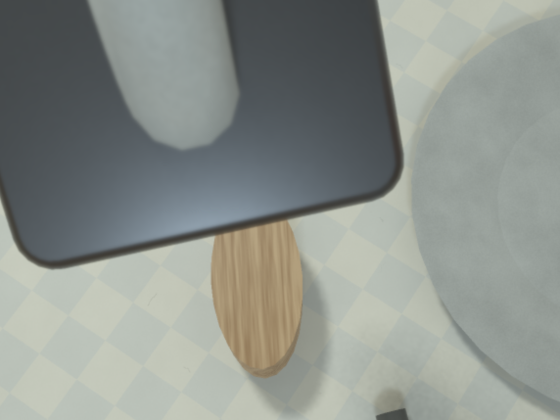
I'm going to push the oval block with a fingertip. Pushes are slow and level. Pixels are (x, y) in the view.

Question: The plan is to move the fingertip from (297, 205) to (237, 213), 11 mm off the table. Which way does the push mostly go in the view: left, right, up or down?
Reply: left

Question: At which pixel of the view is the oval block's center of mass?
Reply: (258, 287)

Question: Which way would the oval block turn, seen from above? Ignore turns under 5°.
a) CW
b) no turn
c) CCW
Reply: c
